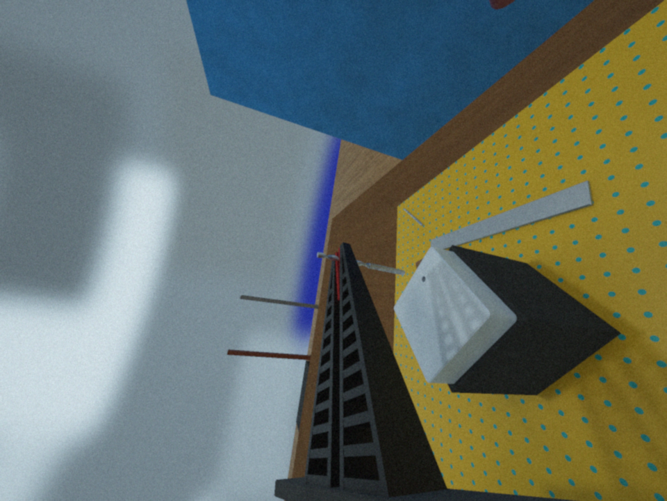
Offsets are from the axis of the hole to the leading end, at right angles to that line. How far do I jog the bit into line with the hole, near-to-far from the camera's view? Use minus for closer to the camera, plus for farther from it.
+3 mm
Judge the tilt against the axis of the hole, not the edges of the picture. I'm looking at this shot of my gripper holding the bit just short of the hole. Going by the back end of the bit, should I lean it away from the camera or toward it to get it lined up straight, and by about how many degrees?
Away from the camera, 6.8°
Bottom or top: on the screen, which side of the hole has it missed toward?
top
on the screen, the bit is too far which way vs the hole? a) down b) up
b
